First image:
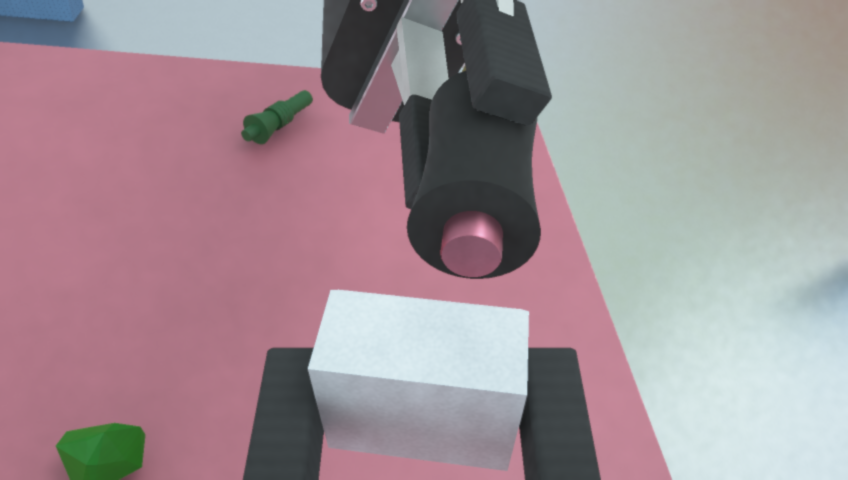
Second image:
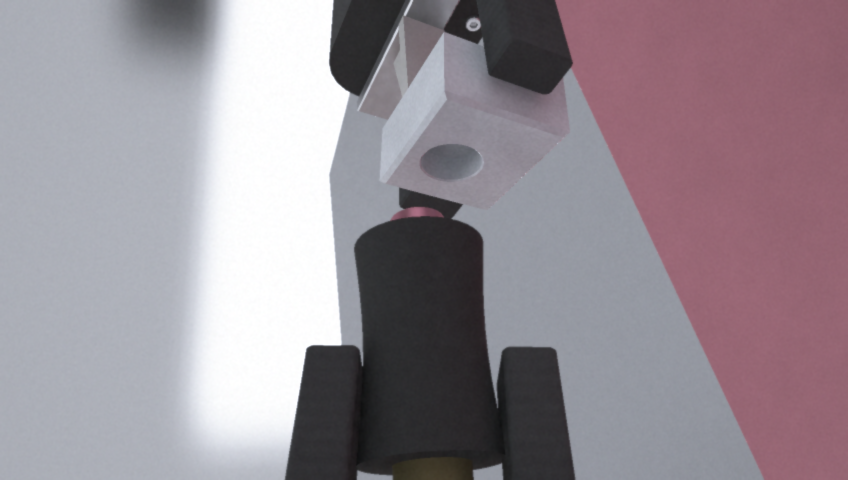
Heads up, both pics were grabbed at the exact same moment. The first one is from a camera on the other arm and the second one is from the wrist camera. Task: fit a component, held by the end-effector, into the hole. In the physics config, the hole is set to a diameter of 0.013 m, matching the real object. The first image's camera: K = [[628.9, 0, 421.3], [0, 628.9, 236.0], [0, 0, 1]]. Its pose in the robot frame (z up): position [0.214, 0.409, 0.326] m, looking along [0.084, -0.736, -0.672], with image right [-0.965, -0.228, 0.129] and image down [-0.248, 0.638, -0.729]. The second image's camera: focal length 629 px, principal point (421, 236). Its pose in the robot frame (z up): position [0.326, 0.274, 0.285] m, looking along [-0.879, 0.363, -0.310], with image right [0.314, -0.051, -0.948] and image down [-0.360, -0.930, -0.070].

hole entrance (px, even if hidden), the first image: (440, 334)
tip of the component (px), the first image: (470, 256)
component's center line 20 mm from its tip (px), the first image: (476, 188)
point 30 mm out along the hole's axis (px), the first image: (456, 214)
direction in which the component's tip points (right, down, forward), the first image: [-0.12, 0.68, -0.72]
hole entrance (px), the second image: (451, 163)
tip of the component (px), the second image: (417, 220)
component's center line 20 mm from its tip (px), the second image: (422, 312)
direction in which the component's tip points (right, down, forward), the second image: [-0.06, -0.88, 0.47]
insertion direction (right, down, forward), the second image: [0.01, -0.87, 0.49]
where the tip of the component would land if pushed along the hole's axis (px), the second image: (418, 166)
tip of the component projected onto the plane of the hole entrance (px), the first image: (464, 316)
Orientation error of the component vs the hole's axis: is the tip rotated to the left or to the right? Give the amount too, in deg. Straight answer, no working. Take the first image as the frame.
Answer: 1 deg right
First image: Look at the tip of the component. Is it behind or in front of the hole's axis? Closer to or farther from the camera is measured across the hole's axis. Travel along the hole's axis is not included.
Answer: in front
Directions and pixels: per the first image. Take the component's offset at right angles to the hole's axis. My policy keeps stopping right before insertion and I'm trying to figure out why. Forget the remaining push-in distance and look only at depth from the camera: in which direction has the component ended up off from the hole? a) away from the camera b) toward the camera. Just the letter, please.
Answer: b
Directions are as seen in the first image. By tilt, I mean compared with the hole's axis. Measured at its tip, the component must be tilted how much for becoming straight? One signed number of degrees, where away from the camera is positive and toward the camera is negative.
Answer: +4°
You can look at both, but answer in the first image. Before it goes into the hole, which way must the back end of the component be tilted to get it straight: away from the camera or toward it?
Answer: The back end must be tilted 4° toward the camera.
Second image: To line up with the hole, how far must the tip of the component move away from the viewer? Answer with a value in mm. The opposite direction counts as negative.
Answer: -1.0
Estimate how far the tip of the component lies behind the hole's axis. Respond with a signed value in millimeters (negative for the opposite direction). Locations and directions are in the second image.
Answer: 1.0
